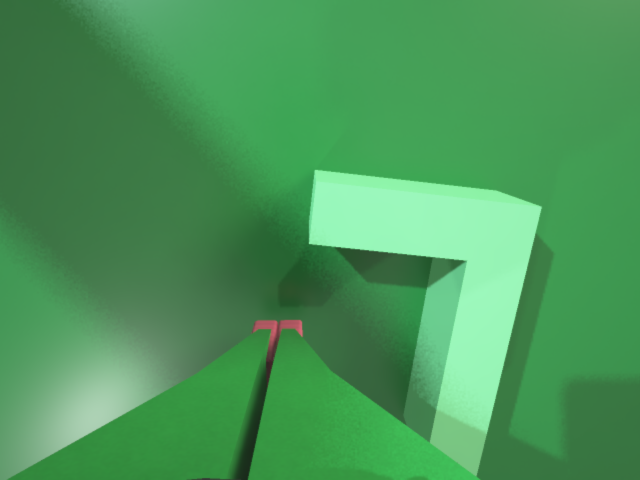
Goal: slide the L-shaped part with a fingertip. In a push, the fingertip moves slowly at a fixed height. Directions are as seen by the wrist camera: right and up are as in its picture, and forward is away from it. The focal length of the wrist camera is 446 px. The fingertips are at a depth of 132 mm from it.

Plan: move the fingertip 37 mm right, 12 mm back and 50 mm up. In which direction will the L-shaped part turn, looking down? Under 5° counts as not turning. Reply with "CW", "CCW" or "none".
CW

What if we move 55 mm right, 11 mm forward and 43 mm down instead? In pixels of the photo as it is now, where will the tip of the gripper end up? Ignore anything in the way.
(454, 460)

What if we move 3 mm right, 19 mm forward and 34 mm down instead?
(291, 421)

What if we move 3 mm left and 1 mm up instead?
(269, 328)
